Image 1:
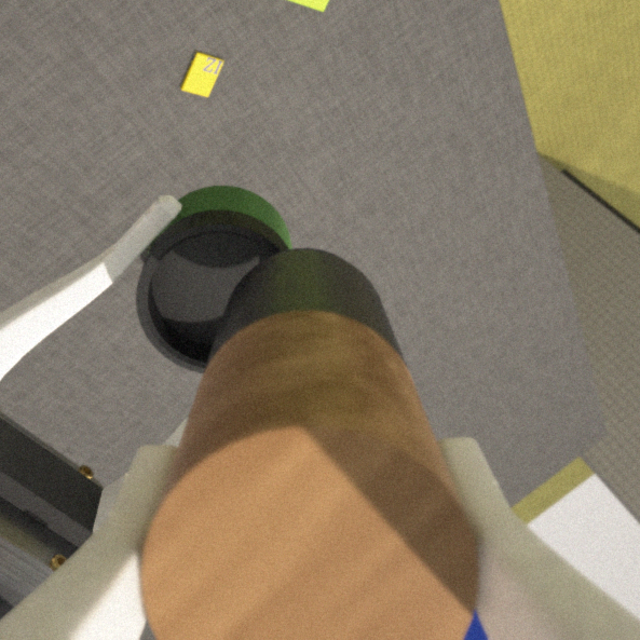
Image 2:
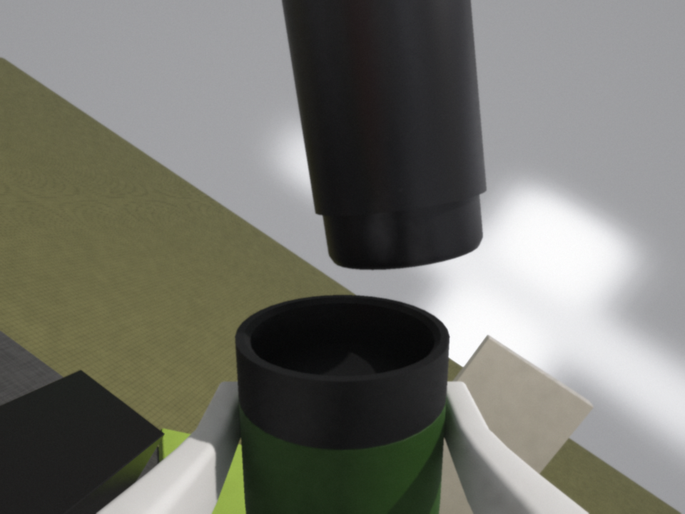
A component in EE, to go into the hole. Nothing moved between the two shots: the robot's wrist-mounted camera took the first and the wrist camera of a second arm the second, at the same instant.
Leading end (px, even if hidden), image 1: [304, 315]
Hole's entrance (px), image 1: [219, 302]
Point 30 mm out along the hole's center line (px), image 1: [215, 364]
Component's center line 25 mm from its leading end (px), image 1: [305, 355]
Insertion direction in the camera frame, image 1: [-0.08, -0.34, 0.94]
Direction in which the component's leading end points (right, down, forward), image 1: [-0.01, -0.21, 0.98]
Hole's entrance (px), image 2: [342, 329]
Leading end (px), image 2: [404, 250]
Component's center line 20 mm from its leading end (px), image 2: [392, 149]
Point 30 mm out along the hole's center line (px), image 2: [342, 159]
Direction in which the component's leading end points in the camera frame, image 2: [0.14, 0.97, 0.21]
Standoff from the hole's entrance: 11.2 mm
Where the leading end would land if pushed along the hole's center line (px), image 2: [403, 302]
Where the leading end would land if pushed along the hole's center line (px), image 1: [300, 295]
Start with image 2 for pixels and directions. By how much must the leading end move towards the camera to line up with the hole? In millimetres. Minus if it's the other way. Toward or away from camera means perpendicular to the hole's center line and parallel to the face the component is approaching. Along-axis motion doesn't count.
14.8
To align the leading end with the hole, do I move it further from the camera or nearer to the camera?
Nearer
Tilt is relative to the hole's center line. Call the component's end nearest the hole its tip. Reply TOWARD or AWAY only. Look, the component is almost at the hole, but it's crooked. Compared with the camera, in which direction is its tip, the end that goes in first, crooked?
TOWARD
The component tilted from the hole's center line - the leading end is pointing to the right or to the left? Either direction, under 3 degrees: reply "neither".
Right
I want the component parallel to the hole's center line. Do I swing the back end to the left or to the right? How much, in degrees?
8 degrees right
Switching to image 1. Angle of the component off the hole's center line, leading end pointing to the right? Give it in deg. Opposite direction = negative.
4
